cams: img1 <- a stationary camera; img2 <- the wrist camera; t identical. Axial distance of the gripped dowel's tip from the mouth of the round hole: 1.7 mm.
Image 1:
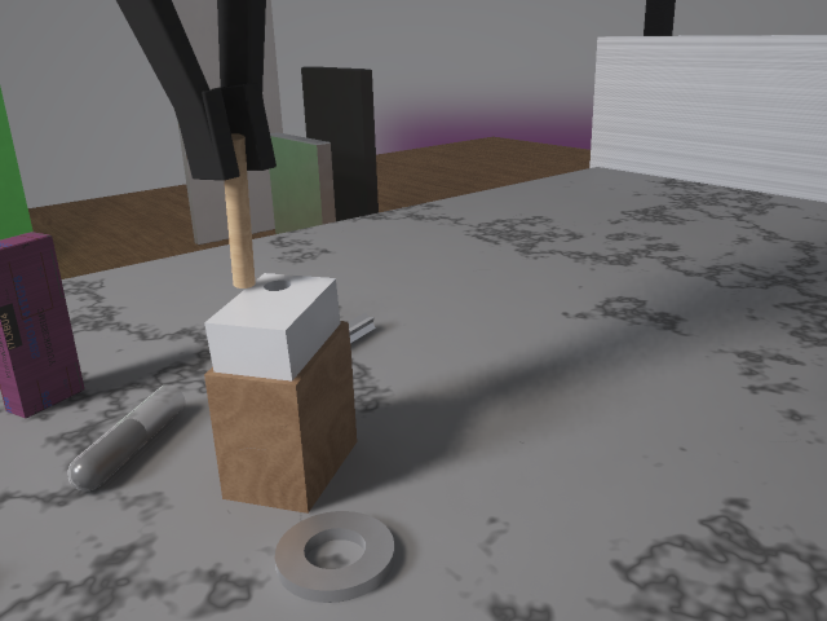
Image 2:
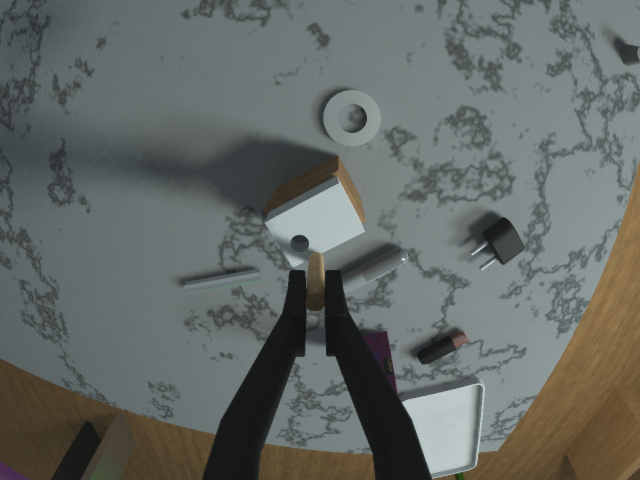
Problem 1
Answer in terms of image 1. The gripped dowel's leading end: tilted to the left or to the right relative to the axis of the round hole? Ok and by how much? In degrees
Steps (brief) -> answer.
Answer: Leading end at (244, 283)
50 mm back along its center line: (234, 165)
If it were straight, that would be at (225, 162)
The difference has a component of 9.3 px to the right
At about 2.7 px/mm, that's 9.3 / 2.7 = 3.4 mm
Its back end leans asin(3.4 / 50) = 4° that way, so its leading end points to the left
So: 4 deg left
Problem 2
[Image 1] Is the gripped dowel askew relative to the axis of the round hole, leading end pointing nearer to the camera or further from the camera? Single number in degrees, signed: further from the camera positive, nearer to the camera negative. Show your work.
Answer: Leading end at (244, 283)
50 mm back along its center line: (234, 165)
If it were straight, that would be at (225, 162)
The difference has a component of 2.9 px nearer to the camera
At about 0.61 px/mm, that's 2.9 / 0.61 = 4.8 mm
Its back end leans asin(4.8 / 50) = 6° that way, so its leading end points further from the camera
So: +6
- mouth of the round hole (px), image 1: (277, 285)
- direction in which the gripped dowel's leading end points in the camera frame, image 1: [-0.04, 0.87, 0.49]
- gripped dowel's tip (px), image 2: (316, 259)
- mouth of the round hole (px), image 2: (299, 243)
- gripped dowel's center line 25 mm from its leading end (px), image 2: (315, 273)
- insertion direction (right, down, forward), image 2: [-0.01, -0.37, 0.93]
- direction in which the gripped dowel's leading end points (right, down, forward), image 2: [0.00, -0.26, 0.97]
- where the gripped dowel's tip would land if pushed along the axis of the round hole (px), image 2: (316, 257)
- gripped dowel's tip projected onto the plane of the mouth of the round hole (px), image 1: (244, 287)
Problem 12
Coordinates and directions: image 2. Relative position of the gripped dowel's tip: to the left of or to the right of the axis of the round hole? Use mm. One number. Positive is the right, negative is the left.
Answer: +10.2
